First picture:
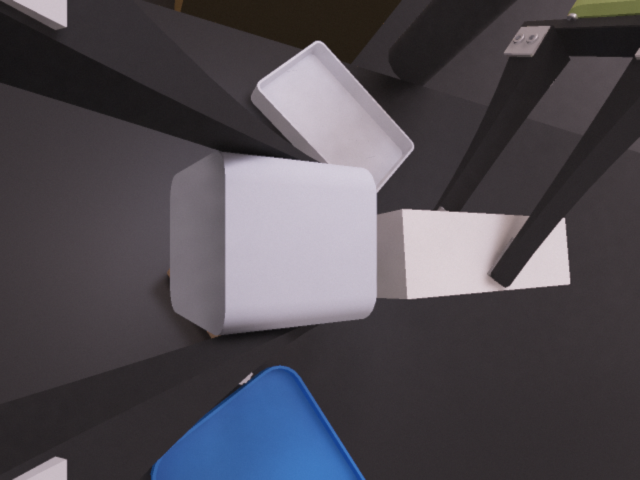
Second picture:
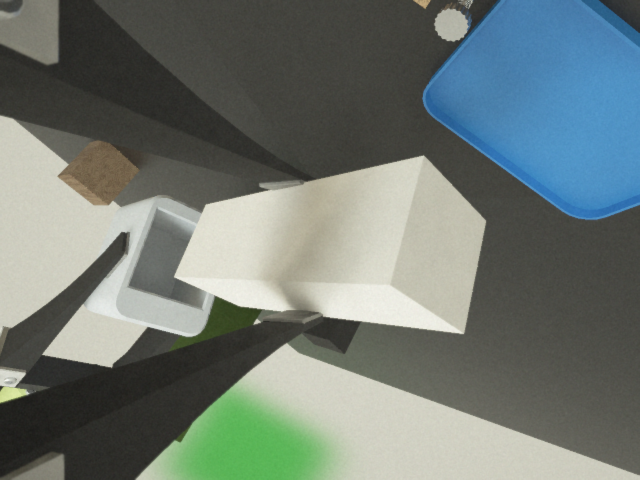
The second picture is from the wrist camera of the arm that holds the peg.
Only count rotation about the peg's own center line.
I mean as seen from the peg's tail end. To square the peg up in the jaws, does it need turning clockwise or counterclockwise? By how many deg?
Counterclockwise, 26°
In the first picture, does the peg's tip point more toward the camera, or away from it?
Toward
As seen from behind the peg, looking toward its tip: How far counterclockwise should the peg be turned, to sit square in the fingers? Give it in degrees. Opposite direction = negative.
+26
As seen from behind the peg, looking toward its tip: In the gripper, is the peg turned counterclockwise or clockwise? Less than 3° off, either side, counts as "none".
Clockwise
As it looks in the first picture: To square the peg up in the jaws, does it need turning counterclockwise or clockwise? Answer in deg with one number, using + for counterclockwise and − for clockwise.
-26
